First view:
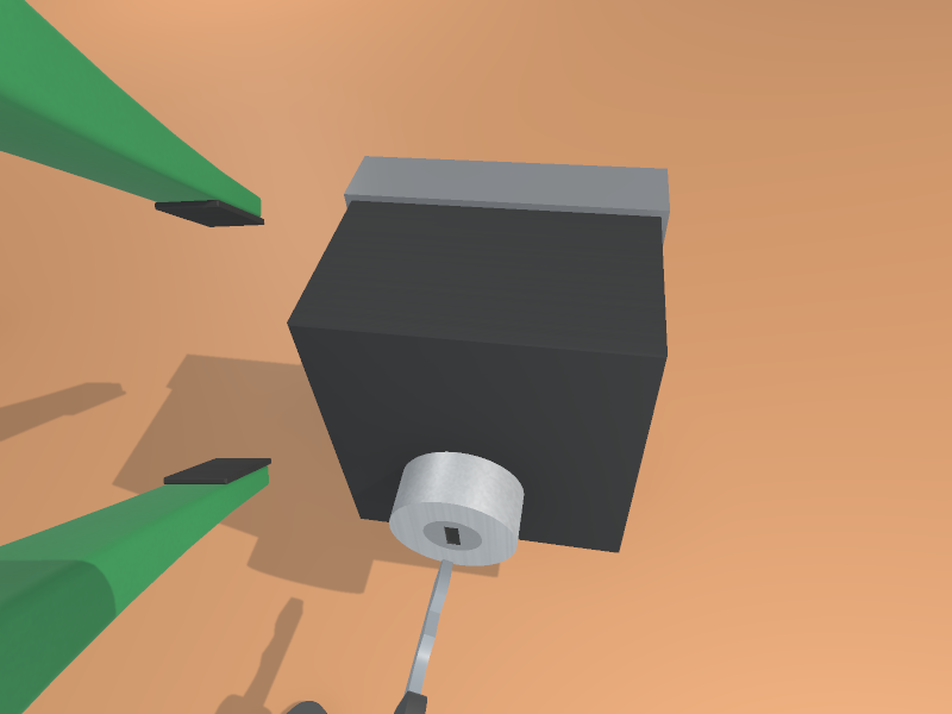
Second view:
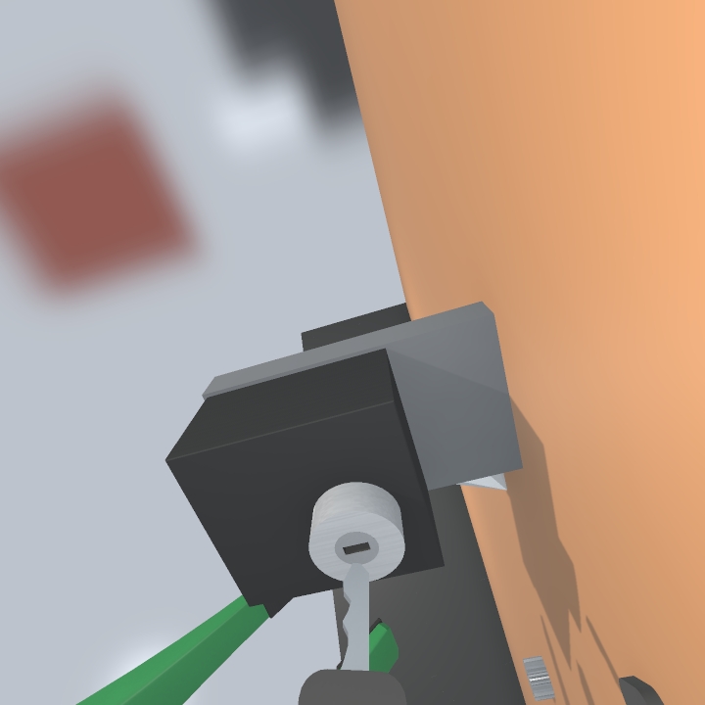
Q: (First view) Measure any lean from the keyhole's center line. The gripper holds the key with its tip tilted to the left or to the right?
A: The tip is tilted to the right.

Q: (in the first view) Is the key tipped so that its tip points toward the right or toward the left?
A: Its tip points toward the right.

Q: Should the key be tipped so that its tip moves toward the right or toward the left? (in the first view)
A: Its tip should move toward the left.

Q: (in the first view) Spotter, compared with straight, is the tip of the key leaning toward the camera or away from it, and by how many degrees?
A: Away from the camera, 1.7°

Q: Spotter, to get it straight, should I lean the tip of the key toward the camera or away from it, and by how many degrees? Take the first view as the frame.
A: Toward the camera, 1.7°

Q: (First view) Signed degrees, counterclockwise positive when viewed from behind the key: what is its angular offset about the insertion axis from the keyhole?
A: -17.6

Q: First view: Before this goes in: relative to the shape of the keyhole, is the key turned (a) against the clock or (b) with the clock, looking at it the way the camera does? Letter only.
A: b

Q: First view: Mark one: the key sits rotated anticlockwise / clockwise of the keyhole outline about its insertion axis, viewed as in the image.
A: clockwise
